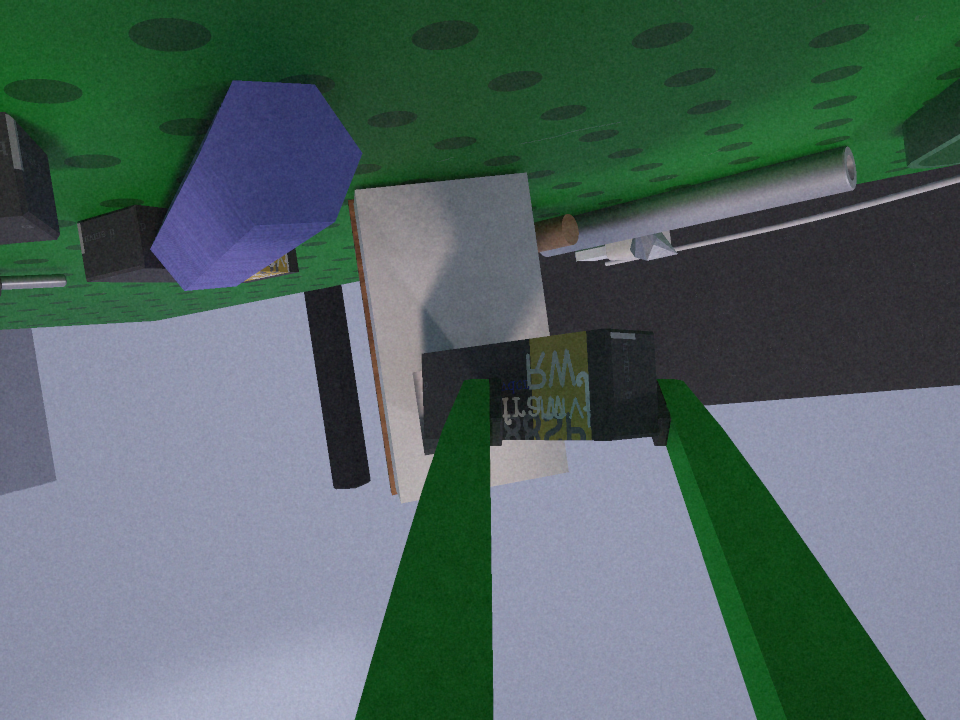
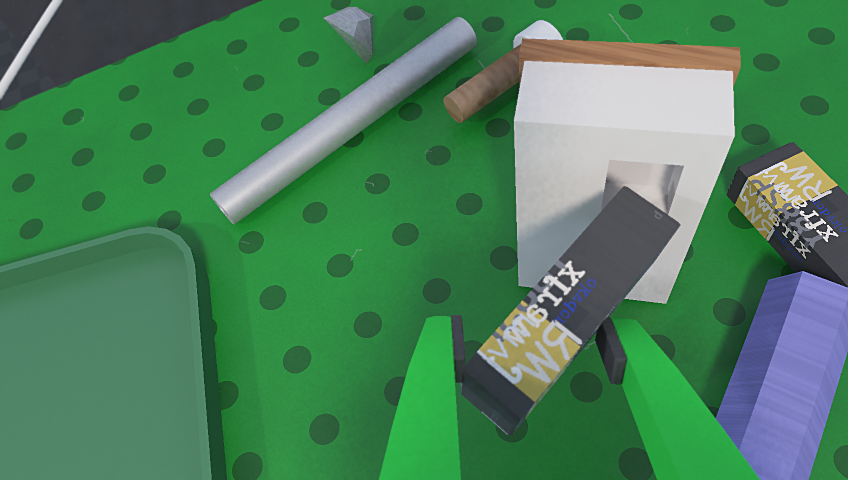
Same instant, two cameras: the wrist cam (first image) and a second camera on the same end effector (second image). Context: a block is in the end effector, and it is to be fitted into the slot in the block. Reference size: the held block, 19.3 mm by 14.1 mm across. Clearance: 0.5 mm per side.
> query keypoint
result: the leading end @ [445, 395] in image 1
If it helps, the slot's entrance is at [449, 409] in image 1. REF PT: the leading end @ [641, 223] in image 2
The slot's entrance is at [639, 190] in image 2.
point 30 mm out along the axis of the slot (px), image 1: [471, 420]
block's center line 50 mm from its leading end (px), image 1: [617, 384]
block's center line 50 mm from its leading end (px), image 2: [498, 391]
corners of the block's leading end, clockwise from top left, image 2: [627, 187], [678, 222], [654, 256], [609, 223]
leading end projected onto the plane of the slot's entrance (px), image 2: [643, 200]
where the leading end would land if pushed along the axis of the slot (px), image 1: [441, 394]
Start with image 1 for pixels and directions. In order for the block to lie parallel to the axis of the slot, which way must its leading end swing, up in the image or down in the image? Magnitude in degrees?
up, 5 degrees
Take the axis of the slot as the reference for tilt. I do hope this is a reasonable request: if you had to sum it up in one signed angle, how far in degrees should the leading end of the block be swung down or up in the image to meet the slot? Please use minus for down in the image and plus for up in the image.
+5°
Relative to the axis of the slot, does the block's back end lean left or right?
right
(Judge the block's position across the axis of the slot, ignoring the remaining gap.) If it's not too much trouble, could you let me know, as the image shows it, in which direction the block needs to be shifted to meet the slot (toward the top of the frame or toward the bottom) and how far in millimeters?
Toward the bottom of the frame, 4 mm
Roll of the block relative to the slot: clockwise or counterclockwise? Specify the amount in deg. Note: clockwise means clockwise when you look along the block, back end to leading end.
clockwise, 8 degrees
